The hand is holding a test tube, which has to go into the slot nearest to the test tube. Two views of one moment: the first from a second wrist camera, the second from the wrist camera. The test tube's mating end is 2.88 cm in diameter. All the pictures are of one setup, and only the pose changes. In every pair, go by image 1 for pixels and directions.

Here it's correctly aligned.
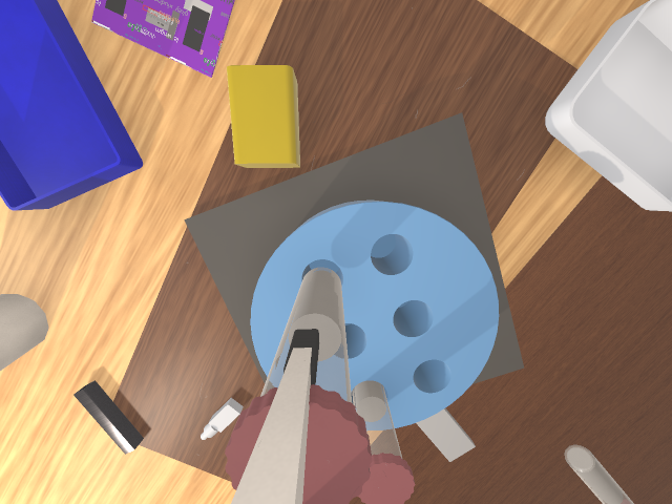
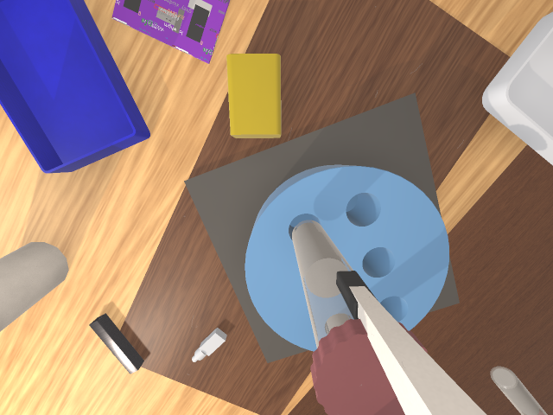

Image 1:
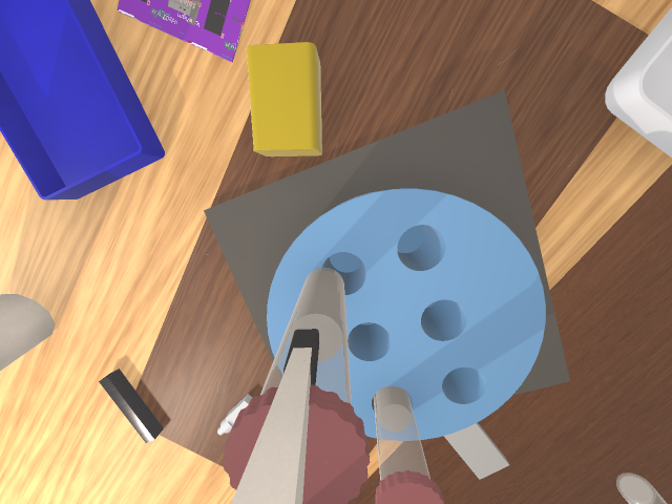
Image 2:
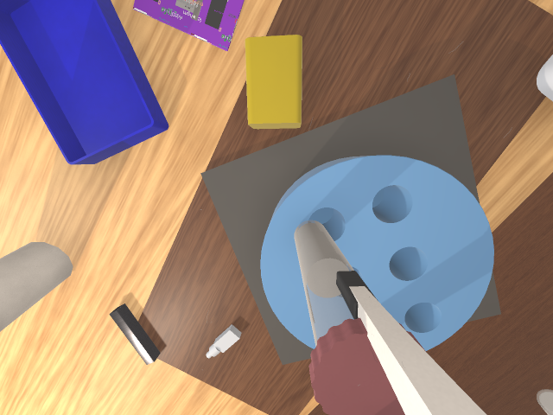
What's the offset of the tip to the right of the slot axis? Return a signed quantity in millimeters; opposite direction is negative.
-11
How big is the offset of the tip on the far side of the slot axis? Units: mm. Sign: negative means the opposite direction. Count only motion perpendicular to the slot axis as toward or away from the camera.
+12
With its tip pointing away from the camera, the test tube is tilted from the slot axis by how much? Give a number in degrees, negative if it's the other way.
+1.1
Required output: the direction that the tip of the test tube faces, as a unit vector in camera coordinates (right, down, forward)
[0.01, -0.21, 0.98]

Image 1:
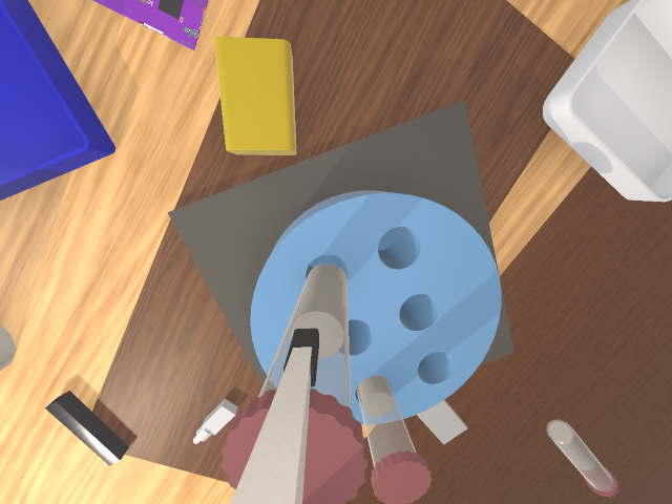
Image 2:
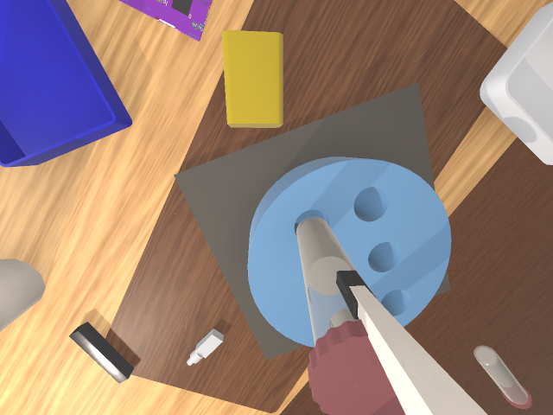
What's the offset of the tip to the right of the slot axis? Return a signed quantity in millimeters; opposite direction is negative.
-1
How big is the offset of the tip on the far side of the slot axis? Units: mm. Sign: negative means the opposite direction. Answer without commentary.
+2
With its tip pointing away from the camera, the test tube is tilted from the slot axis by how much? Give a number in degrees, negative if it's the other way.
+2.0
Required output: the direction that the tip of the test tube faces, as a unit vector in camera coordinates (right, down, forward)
[0.03, -0.24, 0.97]

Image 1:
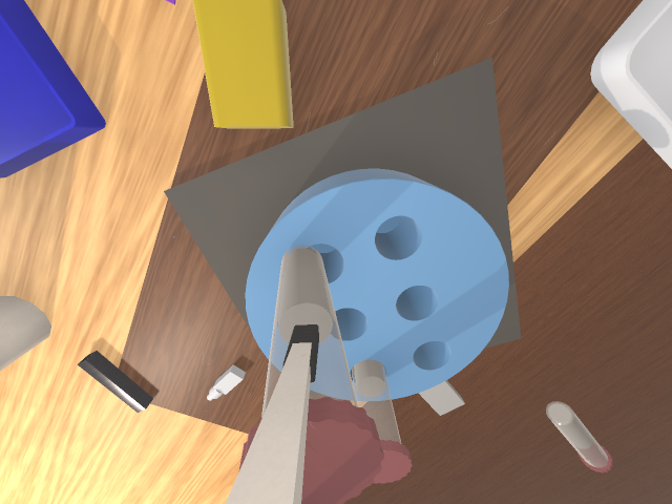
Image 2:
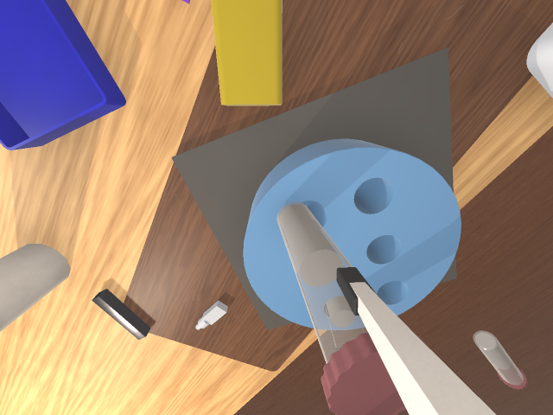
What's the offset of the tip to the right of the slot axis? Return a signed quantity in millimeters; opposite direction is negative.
-13
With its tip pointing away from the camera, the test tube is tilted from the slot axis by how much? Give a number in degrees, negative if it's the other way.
+3.4
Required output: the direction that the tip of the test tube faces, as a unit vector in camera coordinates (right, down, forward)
[-0.14, -0.36, 0.92]

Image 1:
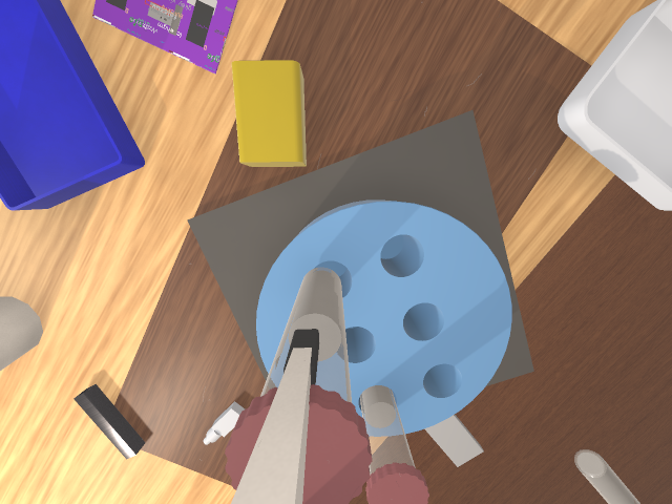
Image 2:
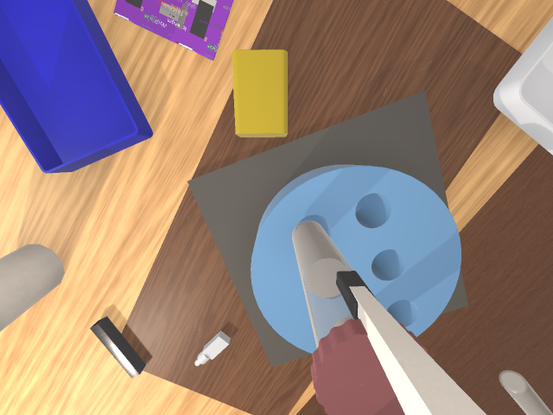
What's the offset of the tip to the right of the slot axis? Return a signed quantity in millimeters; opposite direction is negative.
-6
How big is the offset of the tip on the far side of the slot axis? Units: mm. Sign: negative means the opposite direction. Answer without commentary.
+1
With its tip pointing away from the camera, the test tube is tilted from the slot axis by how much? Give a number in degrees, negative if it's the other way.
0.0
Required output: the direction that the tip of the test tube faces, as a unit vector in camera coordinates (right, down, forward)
[-0.01, -0.21, 0.98]

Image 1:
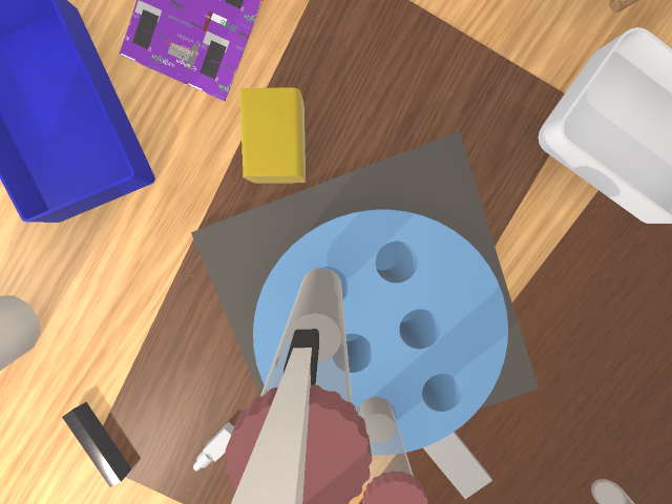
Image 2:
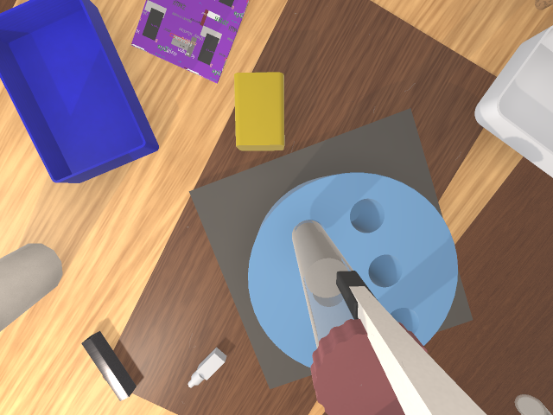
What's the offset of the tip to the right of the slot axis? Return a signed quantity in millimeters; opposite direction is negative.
-4
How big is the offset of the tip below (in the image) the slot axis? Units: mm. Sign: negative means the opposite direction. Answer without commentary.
-4
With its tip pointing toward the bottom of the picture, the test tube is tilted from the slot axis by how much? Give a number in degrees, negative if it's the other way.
-6.5
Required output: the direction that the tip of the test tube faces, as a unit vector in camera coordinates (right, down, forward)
[-0.01, -0.21, 0.98]
